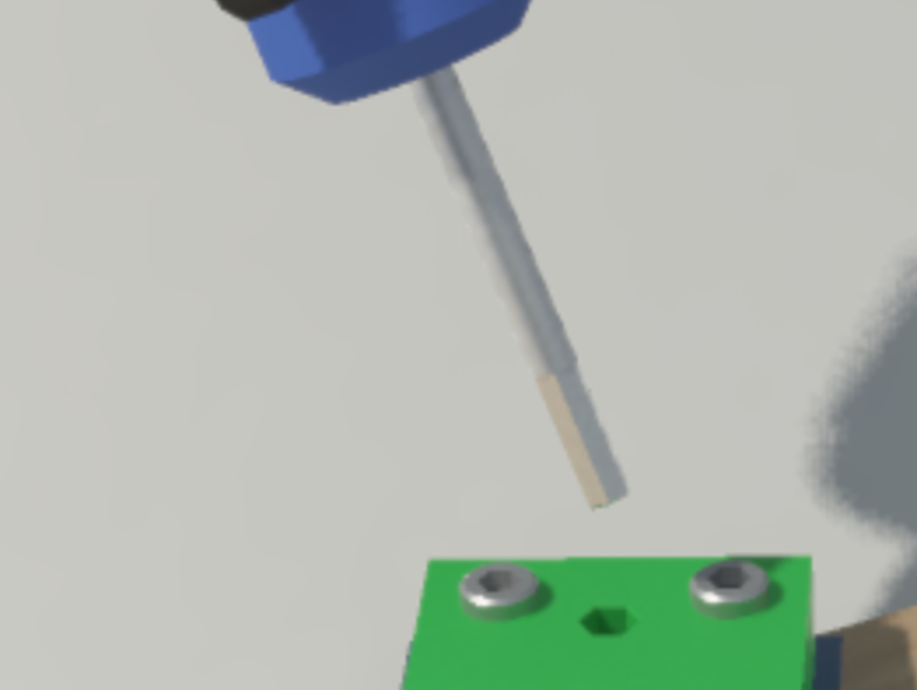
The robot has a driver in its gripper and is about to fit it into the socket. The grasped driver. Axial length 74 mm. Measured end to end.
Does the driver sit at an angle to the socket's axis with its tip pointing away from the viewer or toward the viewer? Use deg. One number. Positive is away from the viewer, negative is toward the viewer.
-20
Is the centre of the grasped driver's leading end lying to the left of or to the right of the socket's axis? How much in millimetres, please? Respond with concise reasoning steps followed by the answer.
Tip at (611, 499), socket at (609, 619)
Gap along the axis ≈ 9.2 mm
Pushed straight in, it lands at (616, 613)
Its miss has a component of 6.8 px to the right
Scale that way ≈ 14.6 px/mm
Offset = 6.8 / 14.6 = 0.5 mm
So: 0.5 mm right
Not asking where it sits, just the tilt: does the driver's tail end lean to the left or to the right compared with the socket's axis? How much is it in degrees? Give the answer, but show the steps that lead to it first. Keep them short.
Tip at (611, 499)
30 mm back along its center line: (441, 100)
If it were straight, that would be at (593, 113)
The difference has a component of 153.6 px to the left
At about 15.11 px/mm, that's 153.6 / 15.11 = 10.2 mm
Its tail end leans asin(10.2 / 30) = 20° that way, so its tip points to the right
So: 20 degrees left
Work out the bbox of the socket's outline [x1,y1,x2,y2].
[581, 605, 637, 634]
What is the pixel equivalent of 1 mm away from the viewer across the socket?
7.9
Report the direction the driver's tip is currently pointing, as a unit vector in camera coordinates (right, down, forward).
[0.36, 0.92, 0.15]
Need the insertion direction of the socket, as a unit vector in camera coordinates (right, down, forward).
[-0.03, 0.90, 0.43]
